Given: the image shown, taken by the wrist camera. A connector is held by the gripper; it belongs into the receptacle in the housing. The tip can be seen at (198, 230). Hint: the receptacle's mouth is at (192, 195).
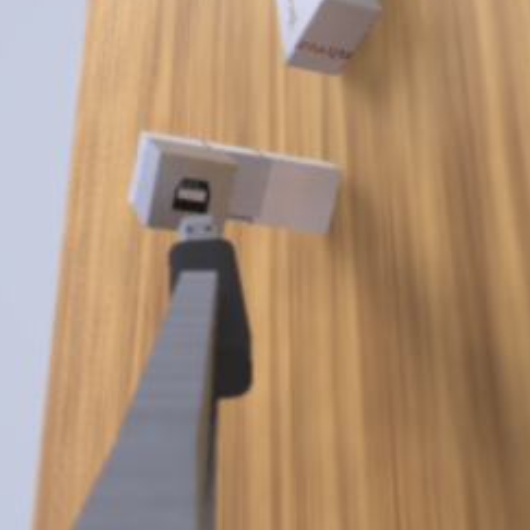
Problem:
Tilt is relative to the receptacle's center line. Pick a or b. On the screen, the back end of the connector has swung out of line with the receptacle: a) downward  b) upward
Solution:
a
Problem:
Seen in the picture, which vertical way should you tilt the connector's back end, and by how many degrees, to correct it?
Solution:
Up, 12°
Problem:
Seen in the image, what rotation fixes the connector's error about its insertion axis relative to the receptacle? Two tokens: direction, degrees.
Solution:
clockwise 16
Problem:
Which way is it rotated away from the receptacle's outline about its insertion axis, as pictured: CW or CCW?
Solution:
CCW
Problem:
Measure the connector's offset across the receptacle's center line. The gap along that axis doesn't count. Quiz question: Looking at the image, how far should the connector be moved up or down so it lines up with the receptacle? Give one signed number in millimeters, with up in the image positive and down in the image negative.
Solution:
+1.8 mm
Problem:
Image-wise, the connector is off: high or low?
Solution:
Low
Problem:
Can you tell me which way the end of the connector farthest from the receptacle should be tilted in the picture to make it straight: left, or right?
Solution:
Right
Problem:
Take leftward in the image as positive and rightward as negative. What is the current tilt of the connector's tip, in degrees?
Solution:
-10°
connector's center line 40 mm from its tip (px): (213, 358)
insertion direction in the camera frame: [-0.32, -0.24, 0.92]
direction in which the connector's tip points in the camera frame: [-0.15, -0.44, 0.89]
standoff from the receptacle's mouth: 19.8 mm
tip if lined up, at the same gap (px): (214, 220)
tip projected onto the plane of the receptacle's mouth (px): (178, 204)
